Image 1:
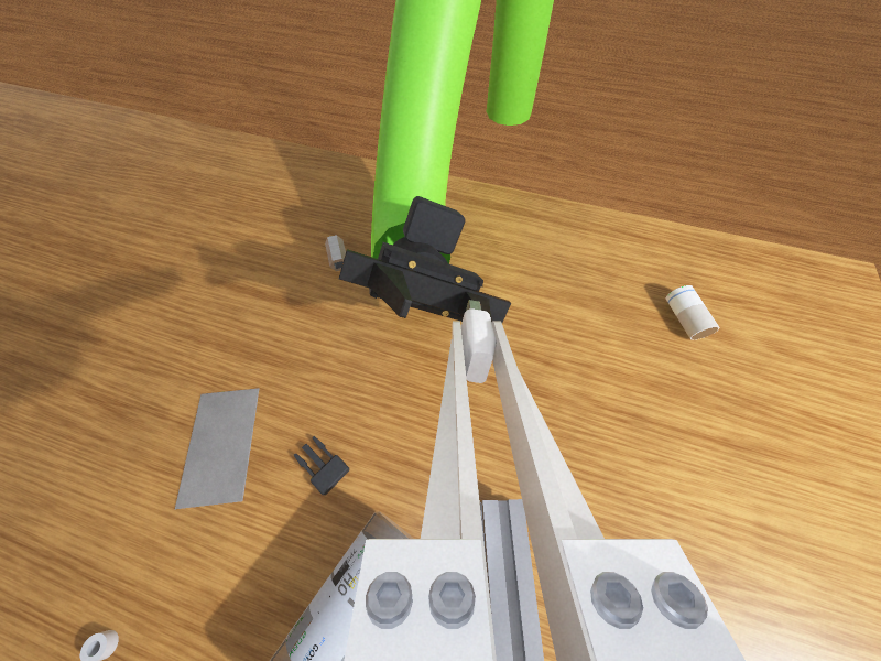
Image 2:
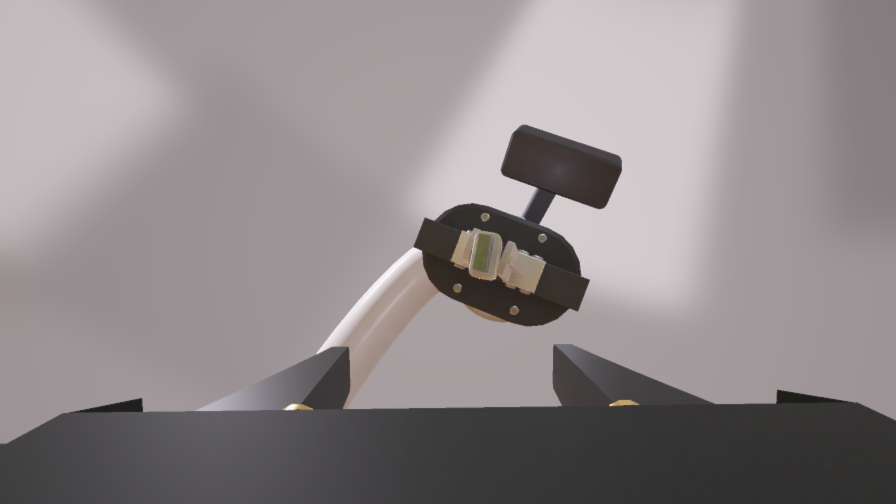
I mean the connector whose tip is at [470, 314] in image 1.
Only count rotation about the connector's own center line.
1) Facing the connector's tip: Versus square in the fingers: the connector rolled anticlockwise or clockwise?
anticlockwise

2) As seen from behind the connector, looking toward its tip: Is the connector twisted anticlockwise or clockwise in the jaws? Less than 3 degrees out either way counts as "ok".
clockwise

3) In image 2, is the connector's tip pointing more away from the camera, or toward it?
toward

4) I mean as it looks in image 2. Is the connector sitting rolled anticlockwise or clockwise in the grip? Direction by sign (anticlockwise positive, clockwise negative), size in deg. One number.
+11
